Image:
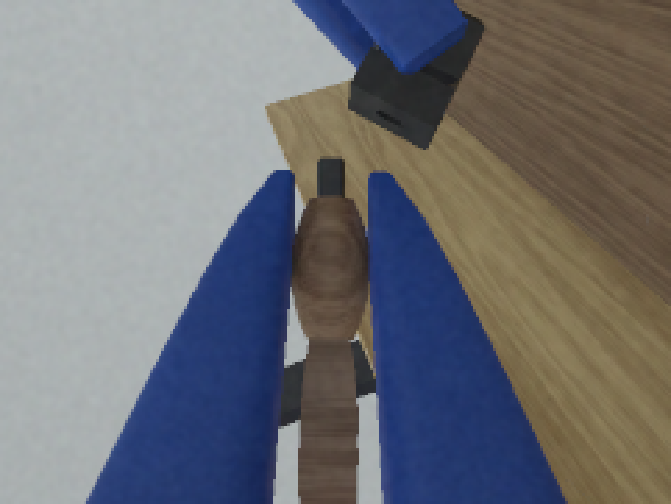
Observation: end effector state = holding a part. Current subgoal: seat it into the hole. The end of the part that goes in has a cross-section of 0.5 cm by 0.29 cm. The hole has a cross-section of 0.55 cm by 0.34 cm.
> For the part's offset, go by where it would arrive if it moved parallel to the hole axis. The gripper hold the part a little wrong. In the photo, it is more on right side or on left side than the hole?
Left side

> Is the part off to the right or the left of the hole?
It's off to the left.

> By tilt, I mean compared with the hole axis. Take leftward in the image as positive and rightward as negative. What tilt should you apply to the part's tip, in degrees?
-28°
